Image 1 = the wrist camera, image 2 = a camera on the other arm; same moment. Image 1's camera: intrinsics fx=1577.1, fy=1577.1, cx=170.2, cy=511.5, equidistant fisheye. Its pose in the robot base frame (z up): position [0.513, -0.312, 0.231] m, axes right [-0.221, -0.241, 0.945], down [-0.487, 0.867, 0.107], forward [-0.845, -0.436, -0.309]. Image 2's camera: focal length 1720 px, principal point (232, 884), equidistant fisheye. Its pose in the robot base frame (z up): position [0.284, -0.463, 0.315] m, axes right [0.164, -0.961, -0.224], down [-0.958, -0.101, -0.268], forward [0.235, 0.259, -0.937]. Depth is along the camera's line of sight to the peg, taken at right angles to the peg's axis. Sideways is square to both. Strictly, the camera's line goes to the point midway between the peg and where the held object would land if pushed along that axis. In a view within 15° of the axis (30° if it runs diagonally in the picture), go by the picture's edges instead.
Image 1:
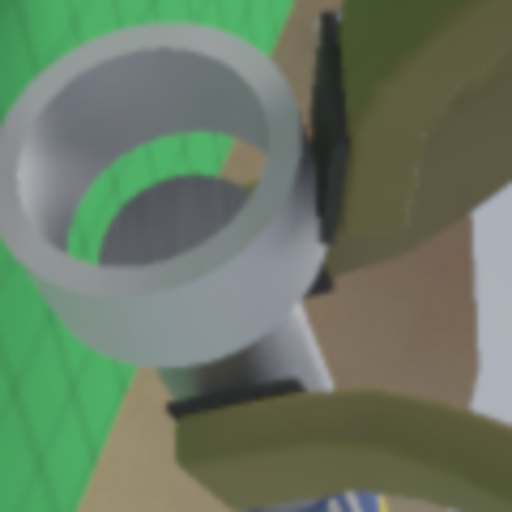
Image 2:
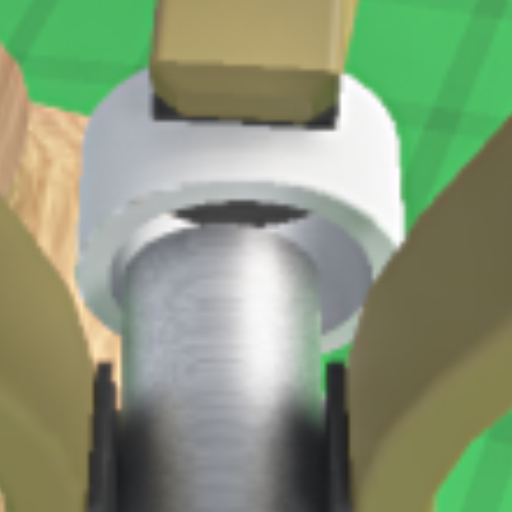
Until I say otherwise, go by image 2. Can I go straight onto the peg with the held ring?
Yes. It's lined up and straight, so guide it straight on.
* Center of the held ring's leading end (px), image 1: (181, 233)
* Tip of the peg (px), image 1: (183, 248)
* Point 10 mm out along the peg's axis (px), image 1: (159, 203)
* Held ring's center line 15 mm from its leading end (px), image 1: (146, 162)
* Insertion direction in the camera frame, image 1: [0.25, 0.33, 0.91]
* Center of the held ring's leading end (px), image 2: (240, 280)
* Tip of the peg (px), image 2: (221, 282)
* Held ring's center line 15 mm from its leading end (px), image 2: (239, 168)
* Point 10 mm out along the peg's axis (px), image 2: (221, 205)
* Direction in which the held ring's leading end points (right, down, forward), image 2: [0.00, 0.96, -0.27]
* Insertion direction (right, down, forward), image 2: [0.00, 0.96, -0.27]
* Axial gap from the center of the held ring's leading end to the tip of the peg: 0 mm
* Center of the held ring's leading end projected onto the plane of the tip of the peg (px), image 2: (240, 282)
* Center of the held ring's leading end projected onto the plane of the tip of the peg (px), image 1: (182, 233)
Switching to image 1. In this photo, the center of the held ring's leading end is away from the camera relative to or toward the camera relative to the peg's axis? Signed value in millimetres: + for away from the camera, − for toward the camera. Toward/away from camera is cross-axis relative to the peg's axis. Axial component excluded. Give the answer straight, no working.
2
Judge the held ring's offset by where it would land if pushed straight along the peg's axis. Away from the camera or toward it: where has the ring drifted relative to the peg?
Away from it
